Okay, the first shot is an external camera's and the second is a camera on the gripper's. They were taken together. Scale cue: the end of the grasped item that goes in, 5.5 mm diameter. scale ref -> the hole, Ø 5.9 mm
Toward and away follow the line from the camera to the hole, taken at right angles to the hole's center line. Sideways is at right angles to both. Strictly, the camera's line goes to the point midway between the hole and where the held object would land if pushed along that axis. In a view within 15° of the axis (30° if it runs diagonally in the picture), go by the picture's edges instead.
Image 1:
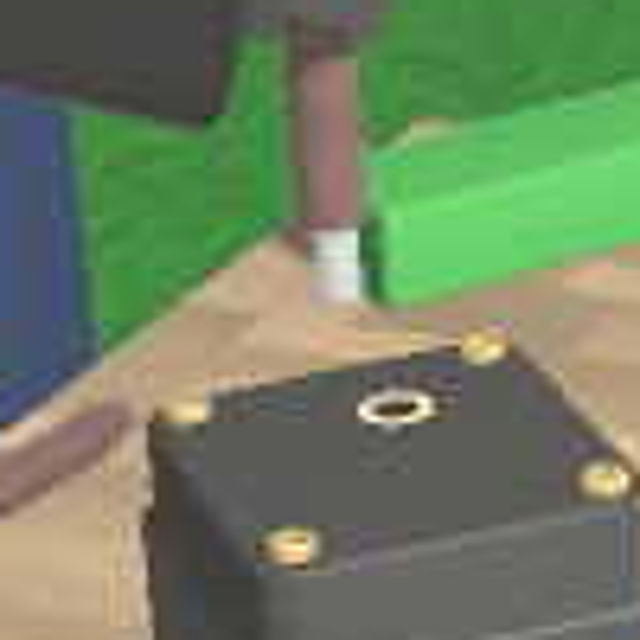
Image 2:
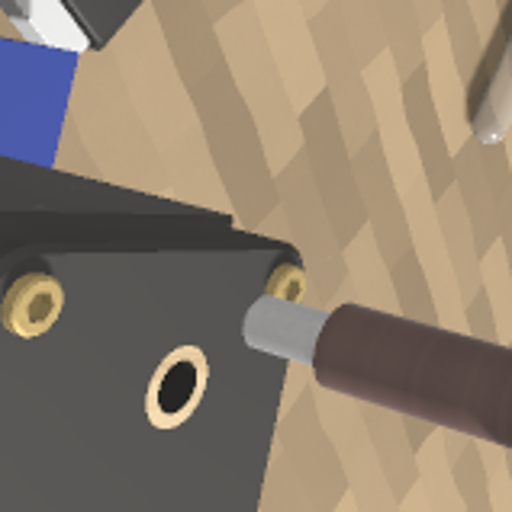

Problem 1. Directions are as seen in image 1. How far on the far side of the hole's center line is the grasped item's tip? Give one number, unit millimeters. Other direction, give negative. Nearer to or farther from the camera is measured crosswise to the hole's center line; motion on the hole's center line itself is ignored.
+9
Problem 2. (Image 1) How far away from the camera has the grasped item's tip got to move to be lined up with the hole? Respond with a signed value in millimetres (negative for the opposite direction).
-9
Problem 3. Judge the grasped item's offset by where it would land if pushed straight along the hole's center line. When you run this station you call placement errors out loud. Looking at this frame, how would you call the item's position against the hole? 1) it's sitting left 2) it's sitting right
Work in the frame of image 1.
1
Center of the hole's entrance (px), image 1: (395, 408)
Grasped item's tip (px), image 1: (340, 302)
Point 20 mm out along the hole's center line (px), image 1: (383, 254)
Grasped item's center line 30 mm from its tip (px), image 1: (320, 68)
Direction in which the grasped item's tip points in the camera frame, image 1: [0.10, 0.87, 0.49]
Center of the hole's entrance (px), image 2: (177, 386)
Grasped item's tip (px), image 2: (255, 319)
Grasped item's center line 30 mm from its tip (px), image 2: (503, 395)
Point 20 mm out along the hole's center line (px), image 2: (323, 438)
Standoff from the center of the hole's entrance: 11 mm
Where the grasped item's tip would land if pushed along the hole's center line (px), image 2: (179, 296)
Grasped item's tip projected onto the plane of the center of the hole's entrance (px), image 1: (346, 382)
